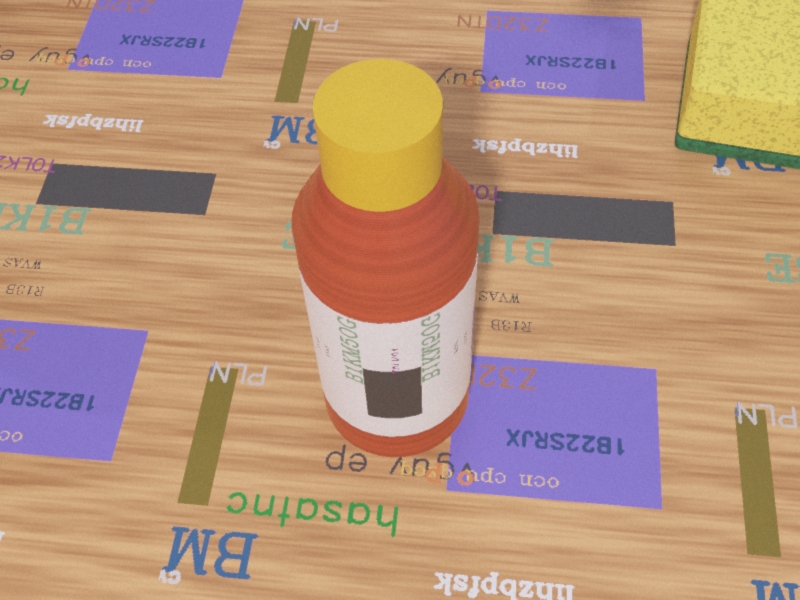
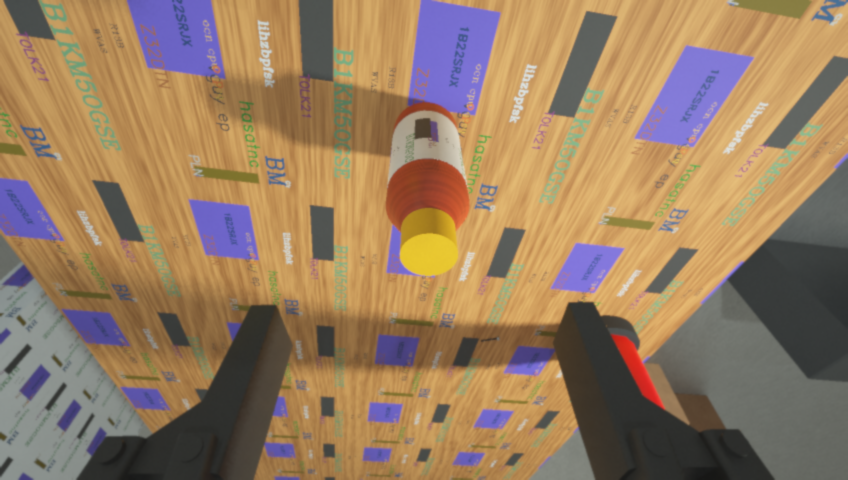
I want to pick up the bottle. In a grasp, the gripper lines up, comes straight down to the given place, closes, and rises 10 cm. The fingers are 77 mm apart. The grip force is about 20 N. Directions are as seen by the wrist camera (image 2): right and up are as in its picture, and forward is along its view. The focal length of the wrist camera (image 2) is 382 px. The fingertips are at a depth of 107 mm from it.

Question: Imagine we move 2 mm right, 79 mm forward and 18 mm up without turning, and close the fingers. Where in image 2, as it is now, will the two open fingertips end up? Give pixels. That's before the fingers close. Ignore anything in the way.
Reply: (347, 252) and (505, 251)

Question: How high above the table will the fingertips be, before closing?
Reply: 125 mm

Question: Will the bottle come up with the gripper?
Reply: Yes

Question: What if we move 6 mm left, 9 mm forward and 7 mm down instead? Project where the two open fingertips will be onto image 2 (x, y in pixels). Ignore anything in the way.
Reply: (277, 342) and (529, 339)

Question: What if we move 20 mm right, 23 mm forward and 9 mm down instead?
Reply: (369, 338) and (595, 336)

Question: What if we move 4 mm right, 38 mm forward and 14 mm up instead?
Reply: (331, 268) and (534, 266)

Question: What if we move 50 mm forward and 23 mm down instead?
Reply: (329, 354) and (516, 352)

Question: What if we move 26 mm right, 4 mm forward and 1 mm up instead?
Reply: (379, 320) and (643, 317)

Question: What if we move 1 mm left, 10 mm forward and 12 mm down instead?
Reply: (293, 358) and (545, 356)

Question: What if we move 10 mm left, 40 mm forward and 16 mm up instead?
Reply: (297, 261) and (497, 259)
